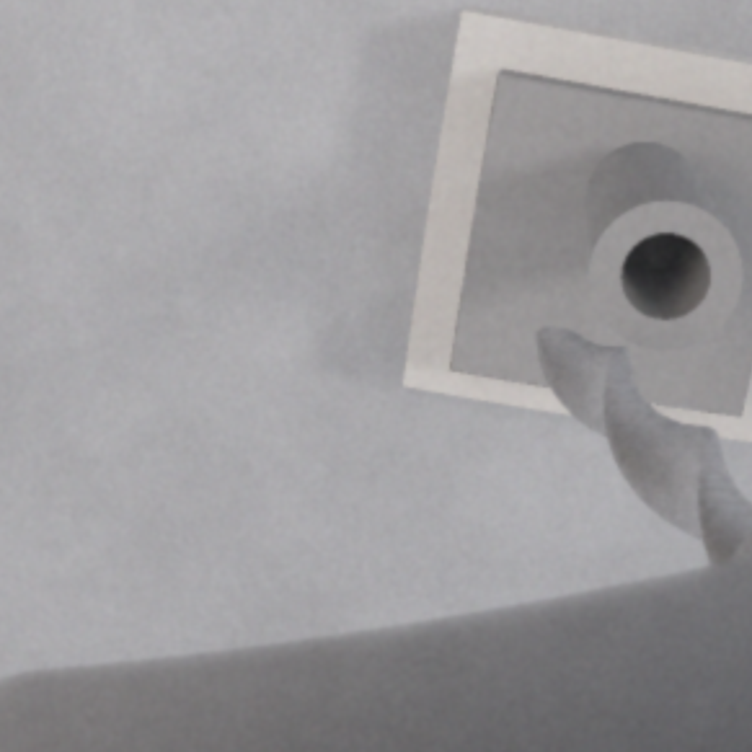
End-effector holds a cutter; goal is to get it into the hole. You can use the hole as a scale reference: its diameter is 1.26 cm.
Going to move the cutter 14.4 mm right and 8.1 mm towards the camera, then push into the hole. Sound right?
No. Swing the cutter's tail end 17° left and 4° towards the camera, pivoting on its leading end. Then make that move, and guide it straight in.
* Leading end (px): [570, 350]
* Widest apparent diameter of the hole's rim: 90 px
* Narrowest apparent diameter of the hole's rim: 87 px
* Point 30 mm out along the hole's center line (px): [684, 341]
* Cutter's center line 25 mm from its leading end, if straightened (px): [569, 414]
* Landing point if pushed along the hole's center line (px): [570, 343]
